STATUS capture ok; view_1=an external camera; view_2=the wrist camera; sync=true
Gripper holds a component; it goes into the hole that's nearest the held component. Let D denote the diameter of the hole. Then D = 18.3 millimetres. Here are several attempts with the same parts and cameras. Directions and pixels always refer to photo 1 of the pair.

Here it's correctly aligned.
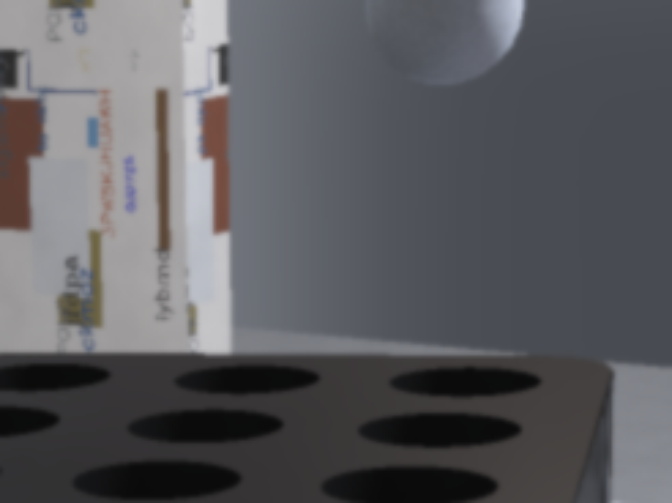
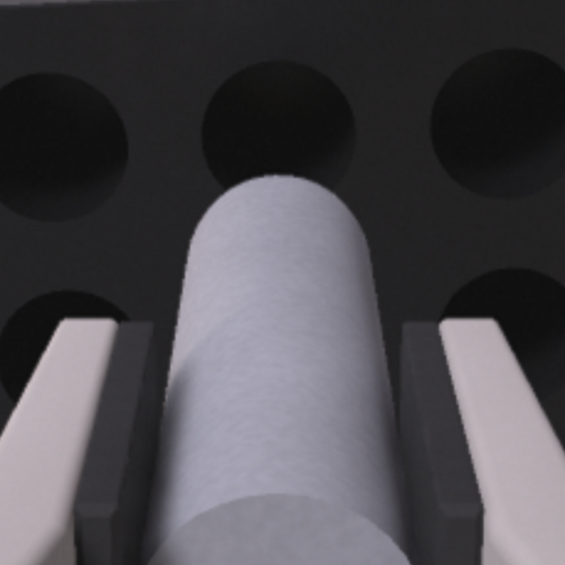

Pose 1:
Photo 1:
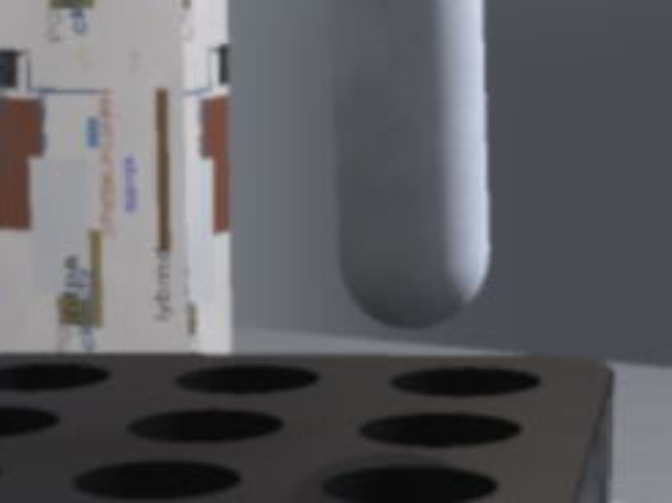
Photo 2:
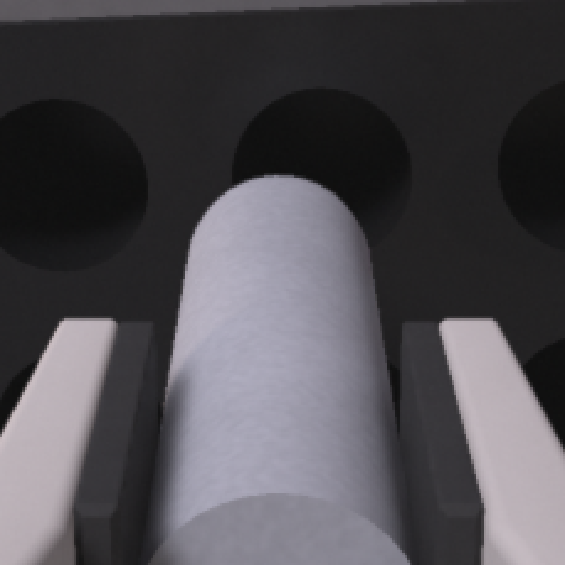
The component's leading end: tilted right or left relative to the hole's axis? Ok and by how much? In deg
right, 3 degrees

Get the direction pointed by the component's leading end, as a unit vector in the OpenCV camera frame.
[0.11, 0.94, 0.32]

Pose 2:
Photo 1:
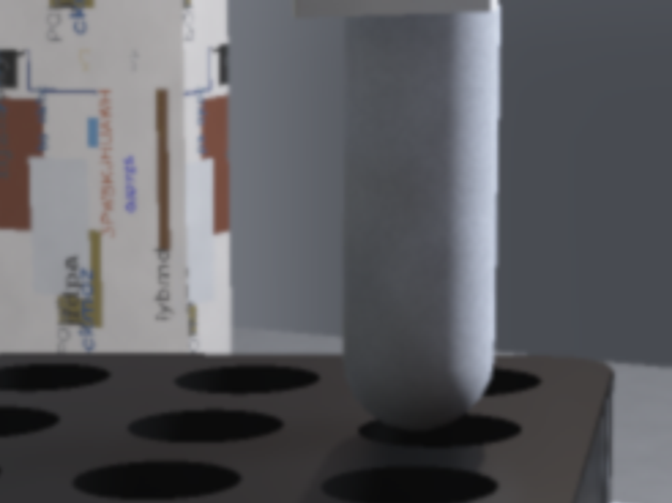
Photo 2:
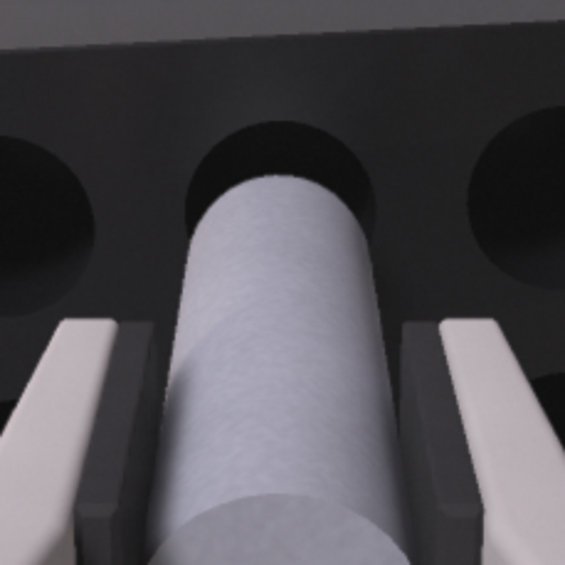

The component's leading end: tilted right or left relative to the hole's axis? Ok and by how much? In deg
0 degrees

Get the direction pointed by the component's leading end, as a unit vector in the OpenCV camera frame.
[0.06, 0.95, 0.29]

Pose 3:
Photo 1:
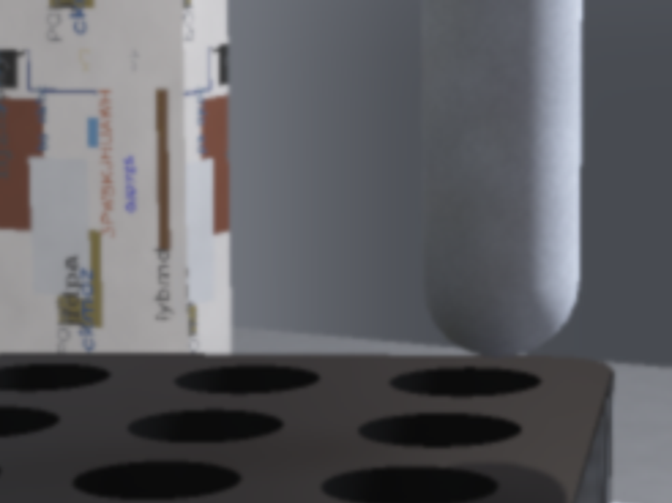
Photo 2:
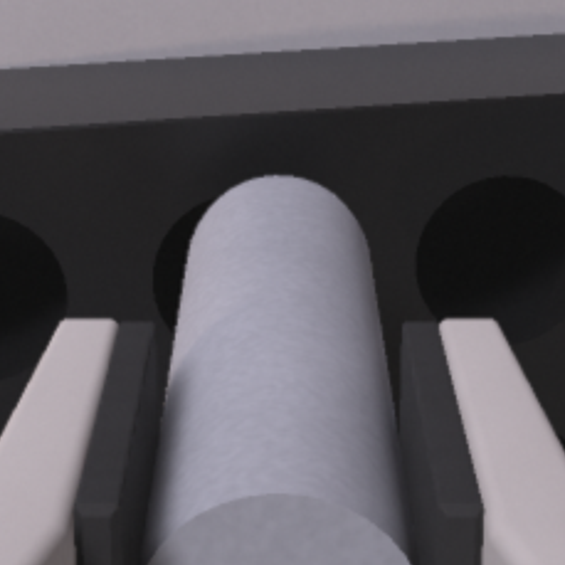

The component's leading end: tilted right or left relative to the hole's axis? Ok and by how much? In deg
right, 1 degree

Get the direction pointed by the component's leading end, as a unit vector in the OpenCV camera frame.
[0.06, 0.97, 0.23]
